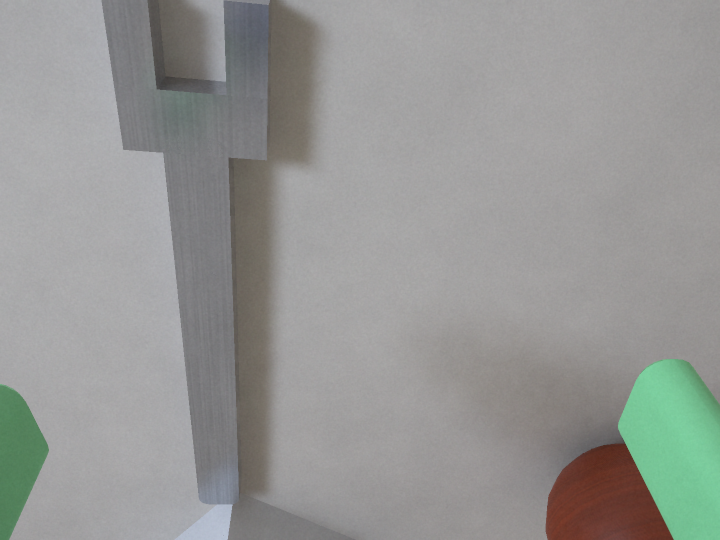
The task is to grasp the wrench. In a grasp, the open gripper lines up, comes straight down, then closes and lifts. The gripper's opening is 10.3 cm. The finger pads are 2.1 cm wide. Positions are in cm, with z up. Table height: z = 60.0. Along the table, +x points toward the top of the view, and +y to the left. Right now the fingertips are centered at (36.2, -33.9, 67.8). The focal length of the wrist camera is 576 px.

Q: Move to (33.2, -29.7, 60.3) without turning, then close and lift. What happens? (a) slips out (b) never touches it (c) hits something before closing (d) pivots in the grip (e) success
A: e

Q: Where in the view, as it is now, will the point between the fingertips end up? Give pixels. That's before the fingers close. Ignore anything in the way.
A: (197, 286)

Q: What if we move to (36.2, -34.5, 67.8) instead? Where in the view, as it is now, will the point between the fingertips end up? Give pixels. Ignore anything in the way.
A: (371, 406)

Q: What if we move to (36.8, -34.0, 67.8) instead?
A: (344, 386)

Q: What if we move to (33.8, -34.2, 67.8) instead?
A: (354, 486)
